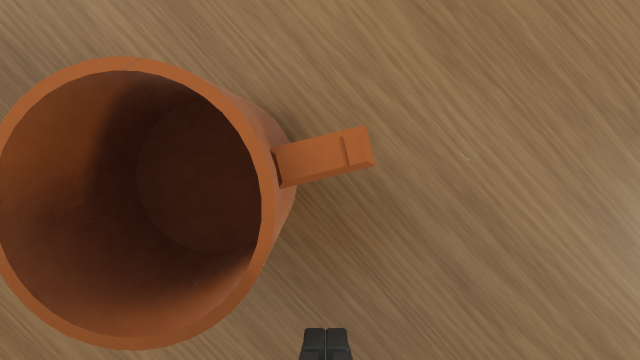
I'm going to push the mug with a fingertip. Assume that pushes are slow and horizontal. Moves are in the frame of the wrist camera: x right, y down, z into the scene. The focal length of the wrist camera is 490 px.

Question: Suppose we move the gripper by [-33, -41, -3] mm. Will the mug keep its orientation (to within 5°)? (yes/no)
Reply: yes

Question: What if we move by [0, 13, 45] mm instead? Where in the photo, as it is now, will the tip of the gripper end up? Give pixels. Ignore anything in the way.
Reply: [324, 350]

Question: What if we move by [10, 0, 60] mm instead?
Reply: [345, 309]

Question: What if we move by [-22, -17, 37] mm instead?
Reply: [270, 282]

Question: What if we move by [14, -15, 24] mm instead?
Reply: [363, 294]
